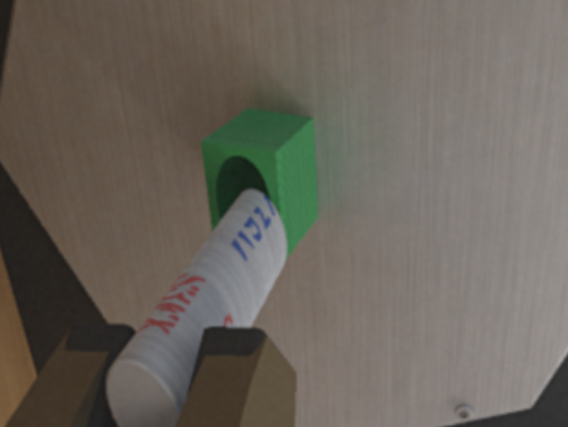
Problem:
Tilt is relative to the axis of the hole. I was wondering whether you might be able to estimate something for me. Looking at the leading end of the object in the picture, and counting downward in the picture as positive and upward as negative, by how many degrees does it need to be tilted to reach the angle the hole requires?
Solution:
+1.5°
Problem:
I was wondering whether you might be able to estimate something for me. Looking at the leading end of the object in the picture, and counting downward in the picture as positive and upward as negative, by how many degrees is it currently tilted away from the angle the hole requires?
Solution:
-1.5°
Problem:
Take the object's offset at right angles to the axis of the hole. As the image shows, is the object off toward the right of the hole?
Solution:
Yes
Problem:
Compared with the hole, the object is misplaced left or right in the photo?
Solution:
Right
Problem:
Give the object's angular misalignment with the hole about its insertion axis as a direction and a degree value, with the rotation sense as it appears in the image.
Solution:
anticlockwise 7.5 deg
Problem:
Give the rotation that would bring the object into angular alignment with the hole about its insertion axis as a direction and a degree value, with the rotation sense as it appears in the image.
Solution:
clockwise 7.5 deg
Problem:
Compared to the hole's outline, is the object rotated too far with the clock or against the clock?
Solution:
against
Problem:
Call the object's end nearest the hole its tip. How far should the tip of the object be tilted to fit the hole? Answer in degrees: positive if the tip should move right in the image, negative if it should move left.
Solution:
+4.3°
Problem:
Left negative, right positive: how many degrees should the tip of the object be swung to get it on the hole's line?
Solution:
4.3°
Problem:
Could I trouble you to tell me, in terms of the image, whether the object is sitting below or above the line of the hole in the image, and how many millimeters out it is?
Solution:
Below, 4.8 mm
